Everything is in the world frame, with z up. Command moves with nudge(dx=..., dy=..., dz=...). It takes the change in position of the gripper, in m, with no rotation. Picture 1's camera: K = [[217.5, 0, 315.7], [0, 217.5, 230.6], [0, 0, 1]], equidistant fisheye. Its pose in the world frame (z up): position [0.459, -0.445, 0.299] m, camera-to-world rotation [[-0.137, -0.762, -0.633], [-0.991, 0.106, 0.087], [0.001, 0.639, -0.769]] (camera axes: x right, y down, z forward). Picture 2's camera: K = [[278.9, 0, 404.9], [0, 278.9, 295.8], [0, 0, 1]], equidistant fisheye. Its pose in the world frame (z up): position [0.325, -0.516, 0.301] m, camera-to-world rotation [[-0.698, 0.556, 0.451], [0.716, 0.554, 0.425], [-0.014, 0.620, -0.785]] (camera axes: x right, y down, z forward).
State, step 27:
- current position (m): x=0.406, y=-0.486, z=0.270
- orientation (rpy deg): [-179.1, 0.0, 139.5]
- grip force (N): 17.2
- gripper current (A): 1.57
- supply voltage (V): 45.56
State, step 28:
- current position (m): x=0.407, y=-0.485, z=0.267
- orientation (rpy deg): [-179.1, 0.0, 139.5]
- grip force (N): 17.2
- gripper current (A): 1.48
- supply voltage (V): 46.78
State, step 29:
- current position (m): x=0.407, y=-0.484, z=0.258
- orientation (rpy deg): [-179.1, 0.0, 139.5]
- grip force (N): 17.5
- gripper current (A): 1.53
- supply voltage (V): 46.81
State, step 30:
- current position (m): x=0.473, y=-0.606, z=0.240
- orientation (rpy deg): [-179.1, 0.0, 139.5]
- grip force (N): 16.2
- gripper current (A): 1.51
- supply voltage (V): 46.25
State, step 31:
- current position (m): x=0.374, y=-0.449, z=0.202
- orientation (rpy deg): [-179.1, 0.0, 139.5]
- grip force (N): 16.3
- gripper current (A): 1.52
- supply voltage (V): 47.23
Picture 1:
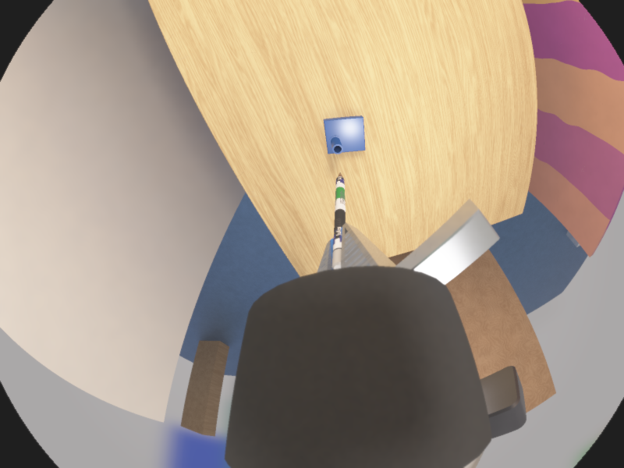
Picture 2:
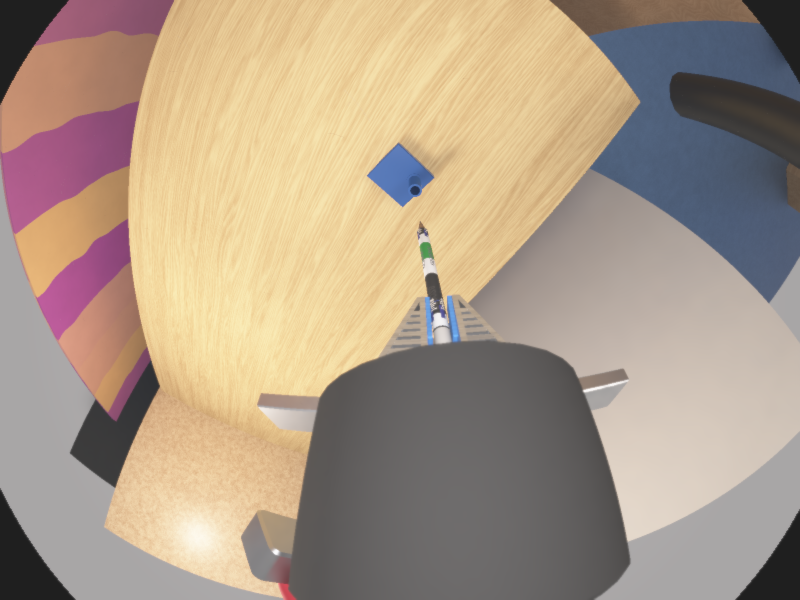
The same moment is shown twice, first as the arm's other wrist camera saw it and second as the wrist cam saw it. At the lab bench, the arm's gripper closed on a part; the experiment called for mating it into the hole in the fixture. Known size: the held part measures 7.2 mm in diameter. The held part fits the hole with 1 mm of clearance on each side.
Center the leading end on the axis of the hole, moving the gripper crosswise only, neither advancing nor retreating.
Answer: nudge(dx=0.000, dy=-0.004, dz=0.000)
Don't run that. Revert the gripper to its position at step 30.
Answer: nudge(dx=0.099, dy=-0.157, dz=0.038)
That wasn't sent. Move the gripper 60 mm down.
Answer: nudge(dx=0.000, dy=0.000, dz=-0.060)
